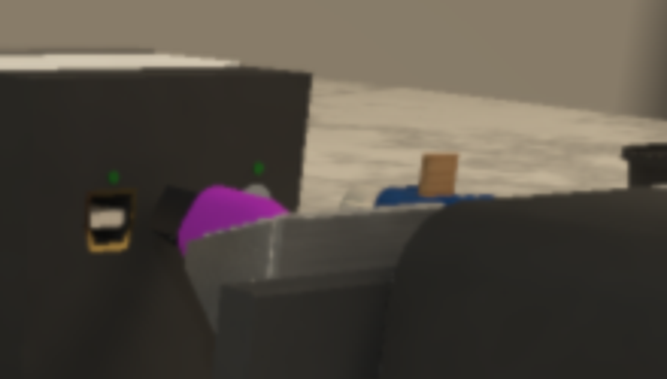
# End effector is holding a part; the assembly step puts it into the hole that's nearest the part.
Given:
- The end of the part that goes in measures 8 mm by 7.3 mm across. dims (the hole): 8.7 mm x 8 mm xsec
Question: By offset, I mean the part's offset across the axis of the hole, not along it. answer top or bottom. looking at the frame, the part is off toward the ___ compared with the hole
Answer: top

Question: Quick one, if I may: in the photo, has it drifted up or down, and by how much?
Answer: Up, 3 mm

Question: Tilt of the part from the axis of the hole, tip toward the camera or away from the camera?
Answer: away

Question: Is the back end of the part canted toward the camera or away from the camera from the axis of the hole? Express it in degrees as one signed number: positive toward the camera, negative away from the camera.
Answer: 8

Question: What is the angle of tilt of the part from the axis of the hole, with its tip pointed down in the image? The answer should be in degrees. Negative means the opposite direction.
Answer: -2

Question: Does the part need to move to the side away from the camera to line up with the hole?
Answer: No

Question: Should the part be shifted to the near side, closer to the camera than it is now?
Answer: Yes

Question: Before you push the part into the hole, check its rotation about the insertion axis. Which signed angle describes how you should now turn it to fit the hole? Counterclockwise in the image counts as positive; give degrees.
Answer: +31°

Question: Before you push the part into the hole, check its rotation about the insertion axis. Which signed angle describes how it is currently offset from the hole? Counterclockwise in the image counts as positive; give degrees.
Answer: -31°
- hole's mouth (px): (109, 220)
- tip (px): (171, 216)
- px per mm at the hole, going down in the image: 6.4
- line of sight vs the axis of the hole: 39°
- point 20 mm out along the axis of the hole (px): (191, 238)
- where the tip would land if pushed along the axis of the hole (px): (161, 214)
